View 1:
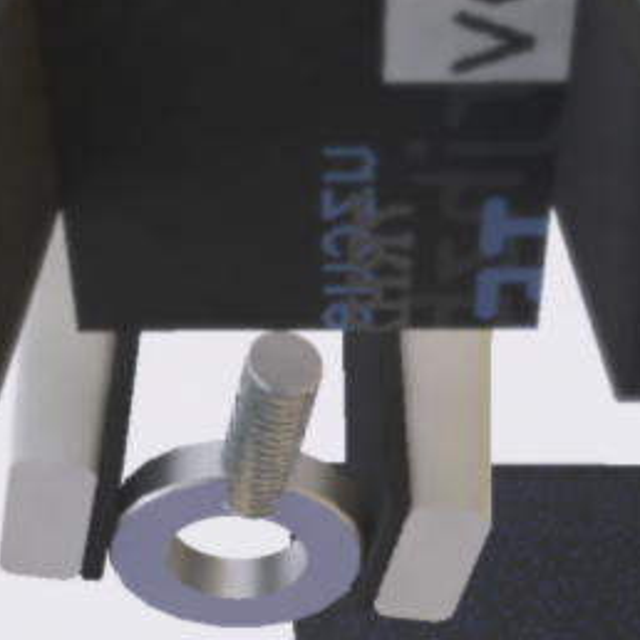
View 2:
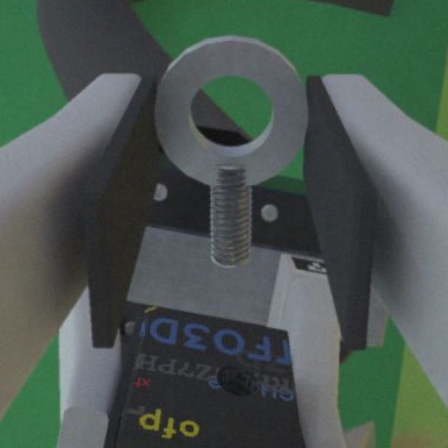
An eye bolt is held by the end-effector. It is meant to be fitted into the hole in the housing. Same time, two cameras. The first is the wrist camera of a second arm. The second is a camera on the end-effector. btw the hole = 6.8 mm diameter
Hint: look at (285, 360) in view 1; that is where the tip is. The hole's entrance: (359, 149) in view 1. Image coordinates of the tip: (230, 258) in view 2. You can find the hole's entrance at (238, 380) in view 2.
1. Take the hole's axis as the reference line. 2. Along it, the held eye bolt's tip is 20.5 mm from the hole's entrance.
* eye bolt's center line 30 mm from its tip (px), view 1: (222, 589)
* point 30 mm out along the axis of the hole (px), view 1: (355, 442)
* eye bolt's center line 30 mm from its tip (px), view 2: (231, 59)
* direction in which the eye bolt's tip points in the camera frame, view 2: [0.00, 0.96, 0.29]
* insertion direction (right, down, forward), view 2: [-0.19, 0.94, 0.27]
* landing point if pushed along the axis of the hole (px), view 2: (205, 373)
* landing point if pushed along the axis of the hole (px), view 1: (280, 150)
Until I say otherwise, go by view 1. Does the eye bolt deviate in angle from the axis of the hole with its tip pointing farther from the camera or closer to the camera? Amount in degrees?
closer, 1°
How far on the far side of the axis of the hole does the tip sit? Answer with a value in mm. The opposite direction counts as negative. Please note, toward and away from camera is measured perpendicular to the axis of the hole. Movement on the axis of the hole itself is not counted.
-0.2
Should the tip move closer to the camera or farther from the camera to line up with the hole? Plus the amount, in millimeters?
farther, 0.2 mm
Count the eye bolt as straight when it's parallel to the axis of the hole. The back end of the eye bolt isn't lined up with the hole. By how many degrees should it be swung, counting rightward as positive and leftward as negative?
+11°
